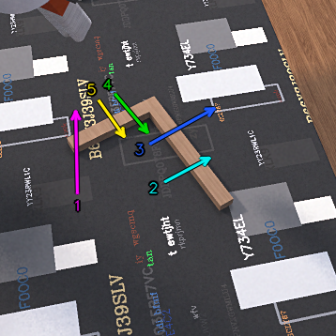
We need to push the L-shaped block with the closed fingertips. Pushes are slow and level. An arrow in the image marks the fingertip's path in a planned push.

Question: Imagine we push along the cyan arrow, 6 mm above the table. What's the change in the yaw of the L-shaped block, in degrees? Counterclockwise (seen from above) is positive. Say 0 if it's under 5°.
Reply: 20
